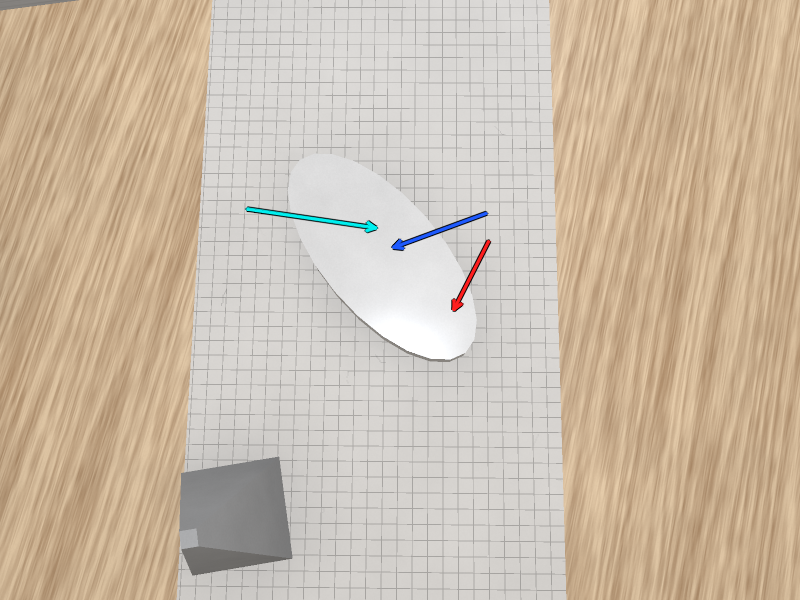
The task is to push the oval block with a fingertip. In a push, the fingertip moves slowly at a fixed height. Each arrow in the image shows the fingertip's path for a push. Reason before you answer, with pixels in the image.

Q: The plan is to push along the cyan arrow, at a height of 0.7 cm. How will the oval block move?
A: Center of mass: (381, 257)
Path: (247, 209) to (375, 227)
Looking along the push, its line passes 1.7 cm left of the center of mass.
Pushing on the left turns it clockwise.
Answer: It slides, and turns clockwise by about 20° (seen from above).
